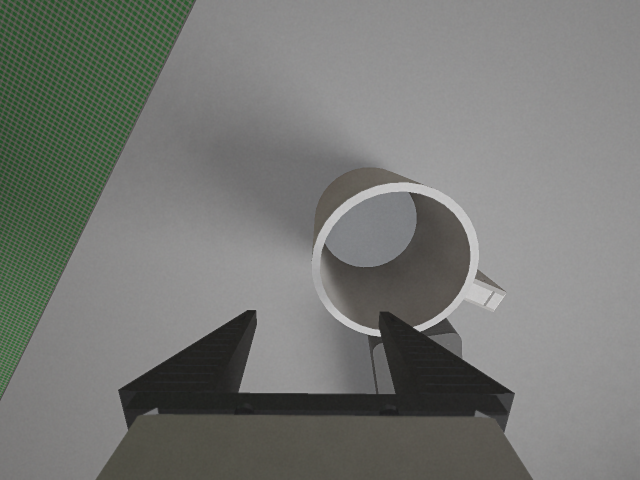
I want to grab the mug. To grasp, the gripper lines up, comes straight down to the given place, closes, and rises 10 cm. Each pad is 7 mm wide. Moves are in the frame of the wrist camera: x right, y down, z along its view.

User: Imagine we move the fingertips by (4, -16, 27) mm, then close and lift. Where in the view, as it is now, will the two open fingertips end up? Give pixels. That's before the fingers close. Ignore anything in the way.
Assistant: (276, 272) and (377, 273)

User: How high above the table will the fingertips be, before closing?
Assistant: 53 mm

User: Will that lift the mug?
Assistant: Yes.

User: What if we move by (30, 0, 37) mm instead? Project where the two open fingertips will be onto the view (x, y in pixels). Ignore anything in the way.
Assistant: (324, 299) and (419, 300)

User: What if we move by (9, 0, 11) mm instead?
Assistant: (281, 310) and (393, 311)

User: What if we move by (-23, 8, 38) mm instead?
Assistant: (230, 314) and (324, 315)

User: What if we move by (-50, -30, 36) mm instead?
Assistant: (178, 244) and (273, 245)
